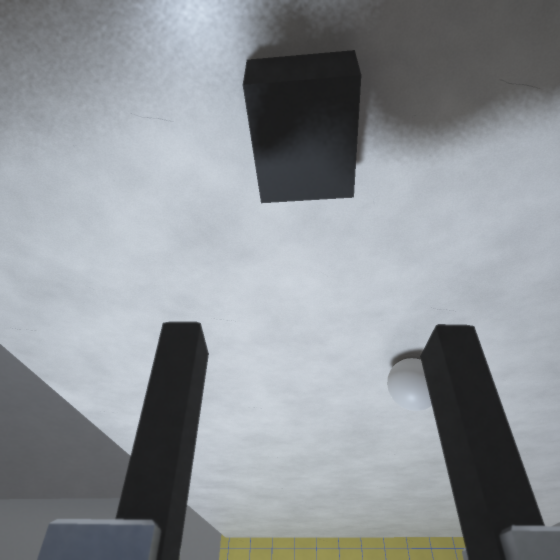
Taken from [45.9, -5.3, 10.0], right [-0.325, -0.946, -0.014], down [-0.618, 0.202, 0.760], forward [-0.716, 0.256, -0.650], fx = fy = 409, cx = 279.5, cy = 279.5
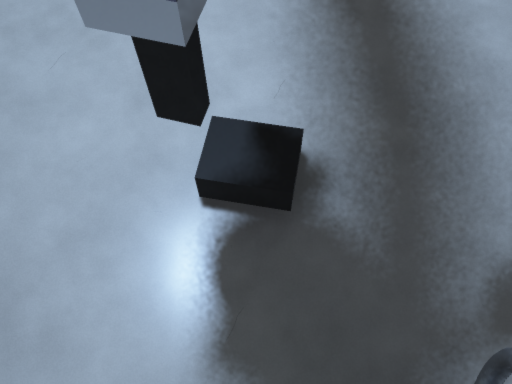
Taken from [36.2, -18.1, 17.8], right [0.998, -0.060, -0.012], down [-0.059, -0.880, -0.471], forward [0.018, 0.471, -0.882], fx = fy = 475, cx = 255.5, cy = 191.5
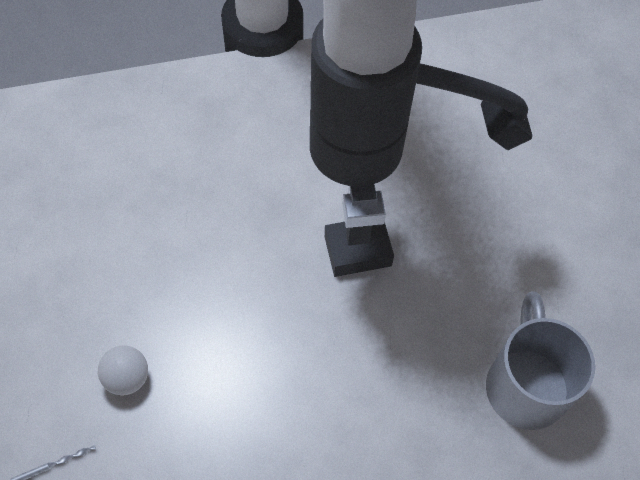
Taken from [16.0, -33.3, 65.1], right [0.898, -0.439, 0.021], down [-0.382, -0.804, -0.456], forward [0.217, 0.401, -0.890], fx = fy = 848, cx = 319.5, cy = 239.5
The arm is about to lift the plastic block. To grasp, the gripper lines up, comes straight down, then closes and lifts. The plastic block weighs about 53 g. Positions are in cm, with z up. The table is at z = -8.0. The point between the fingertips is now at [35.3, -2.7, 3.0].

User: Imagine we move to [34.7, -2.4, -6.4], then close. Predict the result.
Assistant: It's held firmly, and lifts cleanly.

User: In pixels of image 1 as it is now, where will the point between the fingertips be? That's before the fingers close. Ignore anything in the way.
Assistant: [304, 175]
